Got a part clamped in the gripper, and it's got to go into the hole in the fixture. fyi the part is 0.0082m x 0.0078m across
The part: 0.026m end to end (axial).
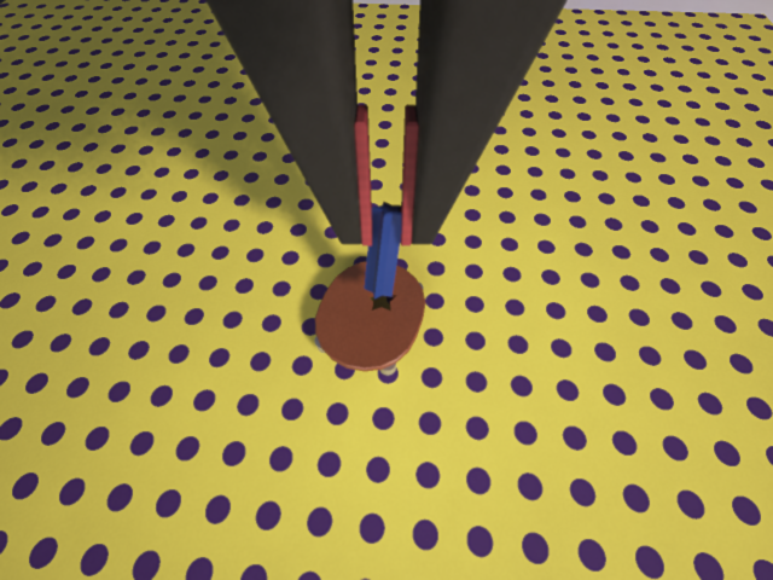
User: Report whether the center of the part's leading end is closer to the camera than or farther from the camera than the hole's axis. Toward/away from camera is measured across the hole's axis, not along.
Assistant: Closer
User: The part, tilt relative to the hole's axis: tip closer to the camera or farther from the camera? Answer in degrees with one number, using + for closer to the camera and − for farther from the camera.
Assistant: 20
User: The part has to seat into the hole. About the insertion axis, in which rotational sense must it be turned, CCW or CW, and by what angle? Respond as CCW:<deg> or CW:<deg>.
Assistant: CW:20
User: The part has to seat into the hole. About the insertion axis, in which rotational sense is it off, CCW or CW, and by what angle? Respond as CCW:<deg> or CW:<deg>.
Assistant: CCW:20
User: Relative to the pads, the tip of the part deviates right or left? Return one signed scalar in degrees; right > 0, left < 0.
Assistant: -6
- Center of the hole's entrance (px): (381, 299)
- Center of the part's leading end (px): (379, 291)
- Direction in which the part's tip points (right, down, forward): [-0.11, 0.78, 0.62]
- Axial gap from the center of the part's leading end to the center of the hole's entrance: 7.9 mm
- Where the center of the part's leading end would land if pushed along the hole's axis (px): (380, 304)
